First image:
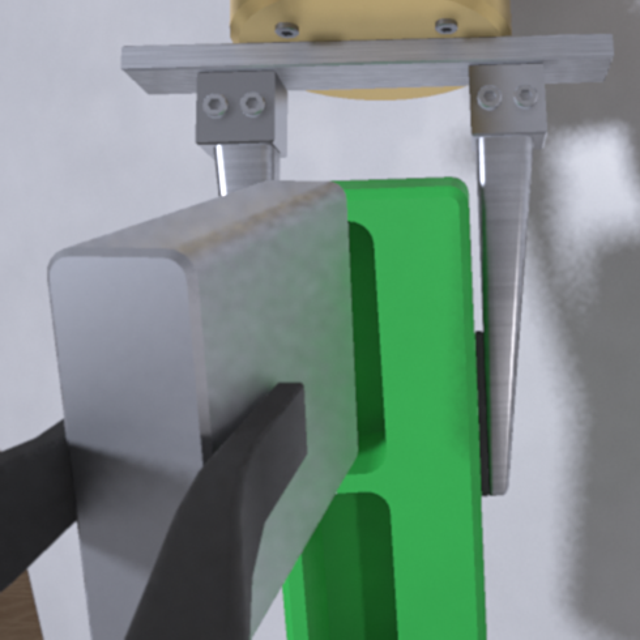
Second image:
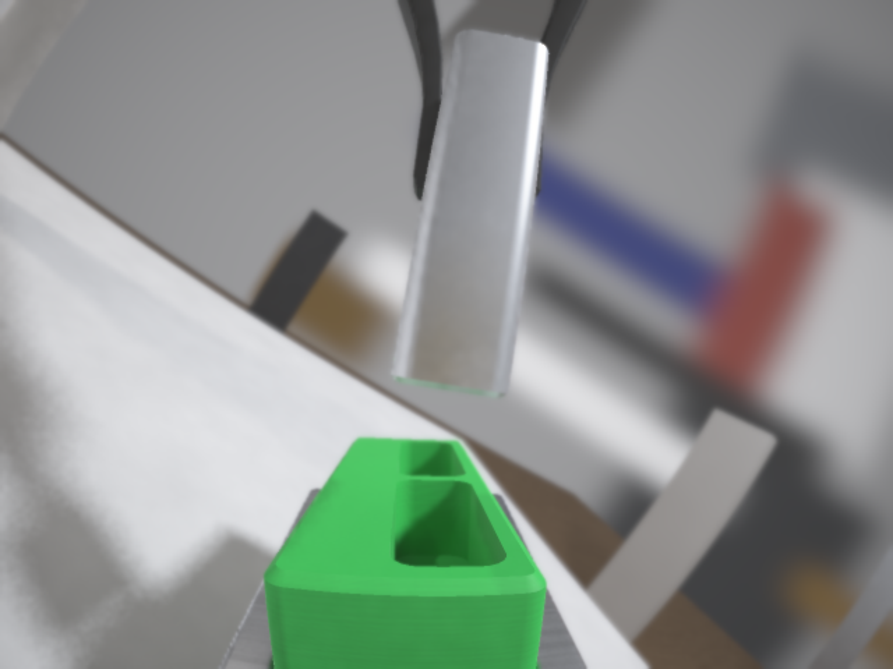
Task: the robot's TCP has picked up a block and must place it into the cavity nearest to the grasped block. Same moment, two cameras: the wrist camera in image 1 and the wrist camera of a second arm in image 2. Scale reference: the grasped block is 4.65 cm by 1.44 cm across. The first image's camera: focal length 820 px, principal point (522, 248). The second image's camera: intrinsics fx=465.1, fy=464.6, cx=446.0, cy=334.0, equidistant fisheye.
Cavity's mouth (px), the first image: (332, 352)
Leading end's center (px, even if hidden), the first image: (308, 326)
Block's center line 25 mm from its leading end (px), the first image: (246, 384)
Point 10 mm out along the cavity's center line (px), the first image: (323, 368)
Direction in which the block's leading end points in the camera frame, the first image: [0.06, -0.20, 0.98]
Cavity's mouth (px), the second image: (439, 512)
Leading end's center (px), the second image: (442, 386)
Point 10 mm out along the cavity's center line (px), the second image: (441, 464)
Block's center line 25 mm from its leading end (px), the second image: (465, 240)
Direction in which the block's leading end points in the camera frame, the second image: [-0.16, 0.98, -0.09]
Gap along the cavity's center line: 25.9 mm
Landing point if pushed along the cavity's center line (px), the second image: (436, 534)
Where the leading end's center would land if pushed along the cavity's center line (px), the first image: (335, 290)
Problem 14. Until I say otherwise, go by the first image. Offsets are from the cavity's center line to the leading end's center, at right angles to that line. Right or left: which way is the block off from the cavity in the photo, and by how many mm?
Right, 0.9 mm
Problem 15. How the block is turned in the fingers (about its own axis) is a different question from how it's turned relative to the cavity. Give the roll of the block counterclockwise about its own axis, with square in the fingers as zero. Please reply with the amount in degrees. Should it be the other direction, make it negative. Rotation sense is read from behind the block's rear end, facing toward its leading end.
0
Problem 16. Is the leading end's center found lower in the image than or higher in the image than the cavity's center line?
Higher
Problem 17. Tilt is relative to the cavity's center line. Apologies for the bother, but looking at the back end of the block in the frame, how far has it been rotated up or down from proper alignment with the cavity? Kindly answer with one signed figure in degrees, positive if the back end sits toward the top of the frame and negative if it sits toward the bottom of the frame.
-2°
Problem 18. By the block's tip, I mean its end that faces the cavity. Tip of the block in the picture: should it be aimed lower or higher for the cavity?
lower
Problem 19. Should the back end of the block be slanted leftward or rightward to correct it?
It should be slanted rightward.
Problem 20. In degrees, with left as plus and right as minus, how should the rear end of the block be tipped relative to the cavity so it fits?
-7°
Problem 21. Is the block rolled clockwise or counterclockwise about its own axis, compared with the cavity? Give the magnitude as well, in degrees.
2 degrees clockwise
